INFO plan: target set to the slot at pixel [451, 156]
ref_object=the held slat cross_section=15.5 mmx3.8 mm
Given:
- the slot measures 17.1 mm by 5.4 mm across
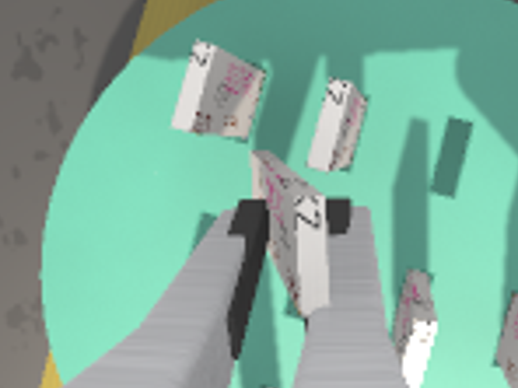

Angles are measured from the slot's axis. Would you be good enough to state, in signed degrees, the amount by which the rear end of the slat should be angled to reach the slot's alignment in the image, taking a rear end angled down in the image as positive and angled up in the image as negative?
-4°
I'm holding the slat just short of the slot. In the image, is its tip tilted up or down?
Up
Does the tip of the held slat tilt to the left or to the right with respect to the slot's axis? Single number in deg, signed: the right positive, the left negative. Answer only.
-13
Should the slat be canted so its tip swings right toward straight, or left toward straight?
Right
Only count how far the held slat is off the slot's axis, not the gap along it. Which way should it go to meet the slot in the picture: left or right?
Right
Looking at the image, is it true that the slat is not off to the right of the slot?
Yes
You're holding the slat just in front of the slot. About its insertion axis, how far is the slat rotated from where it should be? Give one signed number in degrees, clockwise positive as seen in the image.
-17°
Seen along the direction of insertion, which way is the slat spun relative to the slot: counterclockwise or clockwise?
It's spun counterclockwise.
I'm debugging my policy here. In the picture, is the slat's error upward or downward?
Downward
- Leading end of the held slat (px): (260, 185)
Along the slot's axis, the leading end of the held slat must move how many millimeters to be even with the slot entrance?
Can't tell exactly when looking along the axis: roughly 0 to 15 mm. A side view would help.
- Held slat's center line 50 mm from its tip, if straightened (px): (211, 197)
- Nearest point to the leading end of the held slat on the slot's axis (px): (452, 156)
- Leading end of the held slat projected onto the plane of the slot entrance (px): (263, 184)
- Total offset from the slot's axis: 42 mm
